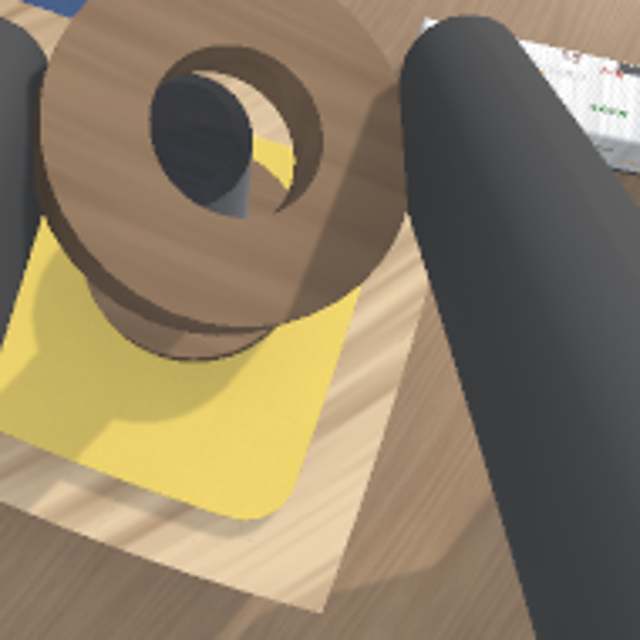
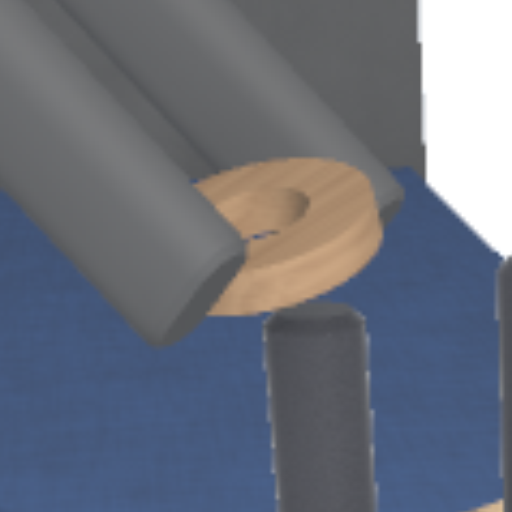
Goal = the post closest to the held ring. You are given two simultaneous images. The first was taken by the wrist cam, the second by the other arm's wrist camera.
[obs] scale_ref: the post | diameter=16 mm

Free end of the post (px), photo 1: (177, 133)
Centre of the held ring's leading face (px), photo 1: (214, 151)
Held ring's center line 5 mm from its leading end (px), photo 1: (231, 136)
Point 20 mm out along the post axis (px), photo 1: (167, 57)
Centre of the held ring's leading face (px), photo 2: (267, 256)
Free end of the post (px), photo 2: (313, 310)
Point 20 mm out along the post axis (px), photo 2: (304, 177)
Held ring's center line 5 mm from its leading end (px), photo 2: (259, 226)
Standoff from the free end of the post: 8.7 mm
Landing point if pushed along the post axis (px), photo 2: (272, 313)
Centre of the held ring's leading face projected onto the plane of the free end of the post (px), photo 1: (215, 177)
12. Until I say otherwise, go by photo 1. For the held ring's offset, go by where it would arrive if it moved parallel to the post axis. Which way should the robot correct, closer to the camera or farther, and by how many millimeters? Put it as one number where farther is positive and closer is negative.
+5.3 mm
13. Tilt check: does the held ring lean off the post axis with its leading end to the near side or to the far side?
Far side
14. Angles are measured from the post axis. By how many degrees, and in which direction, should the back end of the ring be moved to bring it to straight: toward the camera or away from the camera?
2.7°, away from the camera
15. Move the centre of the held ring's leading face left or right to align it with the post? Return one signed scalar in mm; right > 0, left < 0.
-3.5
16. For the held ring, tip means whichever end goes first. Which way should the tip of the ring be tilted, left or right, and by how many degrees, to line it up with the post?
Right, 18.4 degrees
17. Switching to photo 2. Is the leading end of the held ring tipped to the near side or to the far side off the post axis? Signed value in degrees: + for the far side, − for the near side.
15.5
